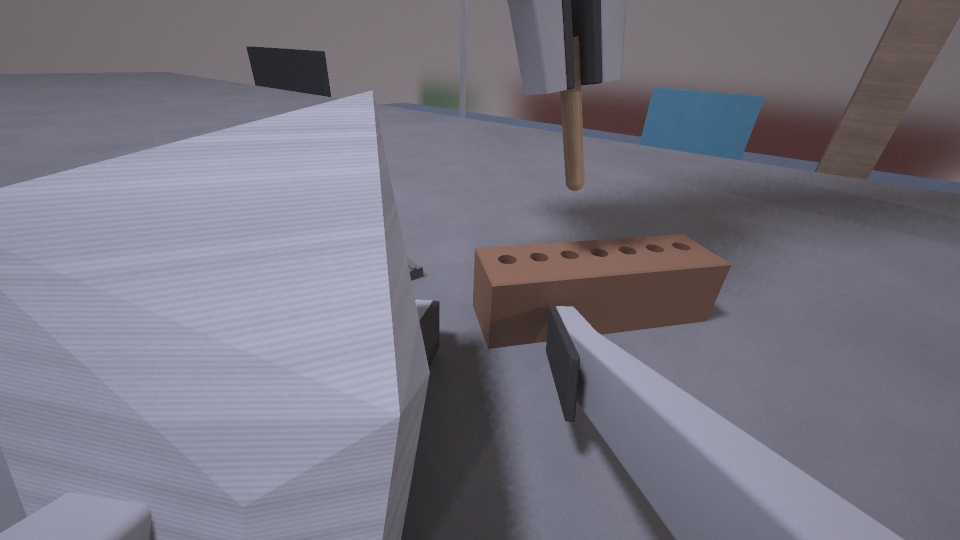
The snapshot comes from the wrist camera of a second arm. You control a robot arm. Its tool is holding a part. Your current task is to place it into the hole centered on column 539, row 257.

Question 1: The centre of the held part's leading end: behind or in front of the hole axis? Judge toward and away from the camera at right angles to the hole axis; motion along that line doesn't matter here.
Behind

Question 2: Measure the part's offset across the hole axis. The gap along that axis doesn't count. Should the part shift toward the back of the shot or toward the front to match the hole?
Toward the front

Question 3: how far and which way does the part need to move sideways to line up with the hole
8.7 mm left

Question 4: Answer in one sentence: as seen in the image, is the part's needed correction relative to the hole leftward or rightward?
Its needed correction is leftward.
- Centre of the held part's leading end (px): (575, 190)
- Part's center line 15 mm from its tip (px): (573, 144)
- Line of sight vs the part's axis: 73 degrees
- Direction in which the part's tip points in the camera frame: [0.16, 0.88, 0.44]

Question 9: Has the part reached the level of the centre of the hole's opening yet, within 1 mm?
No
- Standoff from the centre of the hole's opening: 24.2 mm
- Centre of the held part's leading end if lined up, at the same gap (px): (548, 191)
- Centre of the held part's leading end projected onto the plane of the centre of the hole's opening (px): (564, 254)
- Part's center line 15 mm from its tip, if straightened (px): (583, 143)
